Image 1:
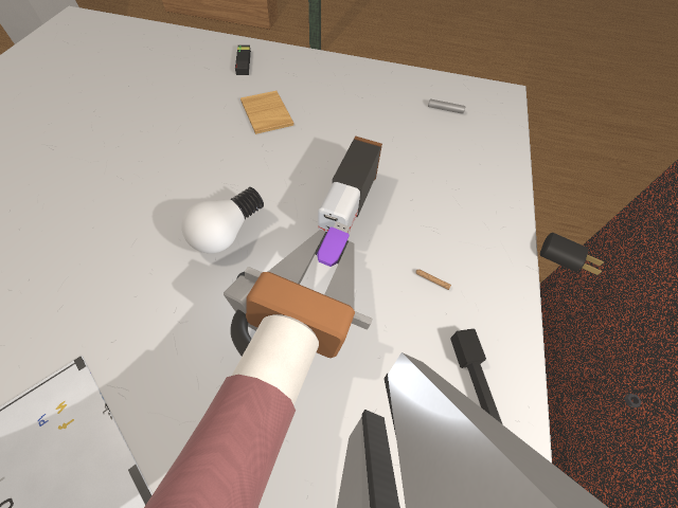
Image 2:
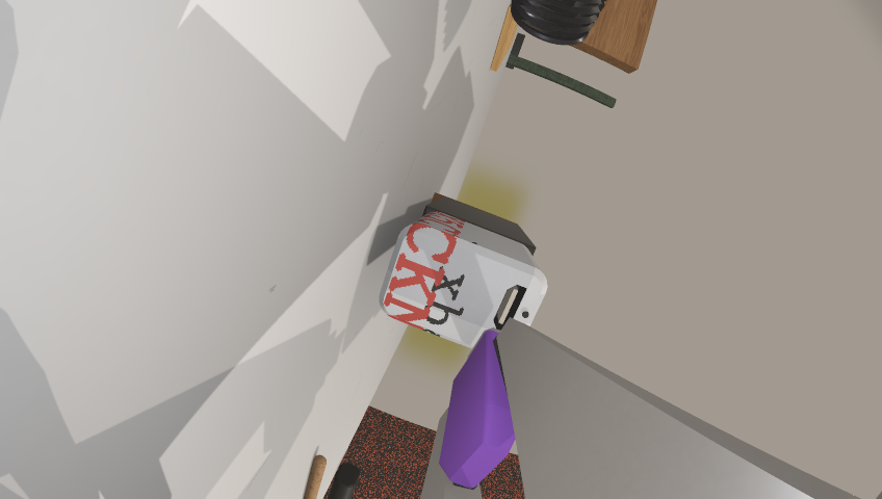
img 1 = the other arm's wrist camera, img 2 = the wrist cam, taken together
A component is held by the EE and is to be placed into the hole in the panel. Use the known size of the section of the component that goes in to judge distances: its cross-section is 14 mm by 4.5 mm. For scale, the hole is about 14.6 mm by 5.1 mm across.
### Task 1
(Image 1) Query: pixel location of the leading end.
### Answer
(342, 225)

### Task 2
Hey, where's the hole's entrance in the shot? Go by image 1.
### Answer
(330, 217)

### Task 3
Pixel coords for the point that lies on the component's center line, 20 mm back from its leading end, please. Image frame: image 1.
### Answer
(335, 241)

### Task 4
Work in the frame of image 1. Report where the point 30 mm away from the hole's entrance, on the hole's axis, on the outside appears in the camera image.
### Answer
(318, 241)

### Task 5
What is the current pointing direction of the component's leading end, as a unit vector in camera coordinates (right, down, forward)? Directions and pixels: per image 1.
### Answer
[0.35, -0.78, 0.51]

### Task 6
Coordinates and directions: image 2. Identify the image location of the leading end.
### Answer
(482, 346)

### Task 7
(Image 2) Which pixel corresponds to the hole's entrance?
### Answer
(508, 308)

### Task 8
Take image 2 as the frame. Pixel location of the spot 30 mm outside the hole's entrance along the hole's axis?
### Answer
(517, 363)

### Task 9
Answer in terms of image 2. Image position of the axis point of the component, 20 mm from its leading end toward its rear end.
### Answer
(481, 386)

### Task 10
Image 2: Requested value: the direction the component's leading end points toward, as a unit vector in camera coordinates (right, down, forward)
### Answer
[0.12, -0.20, 0.97]

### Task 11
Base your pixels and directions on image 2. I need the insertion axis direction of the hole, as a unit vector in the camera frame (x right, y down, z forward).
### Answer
[0.12, -0.20, 0.97]

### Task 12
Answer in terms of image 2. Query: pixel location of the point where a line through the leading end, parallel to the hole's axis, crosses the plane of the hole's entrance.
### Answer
(482, 343)

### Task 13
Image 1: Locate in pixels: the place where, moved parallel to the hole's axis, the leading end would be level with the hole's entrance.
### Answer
(343, 223)

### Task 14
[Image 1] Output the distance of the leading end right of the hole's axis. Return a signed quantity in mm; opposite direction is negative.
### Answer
13

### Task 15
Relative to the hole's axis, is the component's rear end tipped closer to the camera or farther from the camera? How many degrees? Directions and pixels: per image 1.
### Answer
0°

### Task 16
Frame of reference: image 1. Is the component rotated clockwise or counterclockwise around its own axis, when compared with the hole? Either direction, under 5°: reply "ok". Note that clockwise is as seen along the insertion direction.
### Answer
clockwise
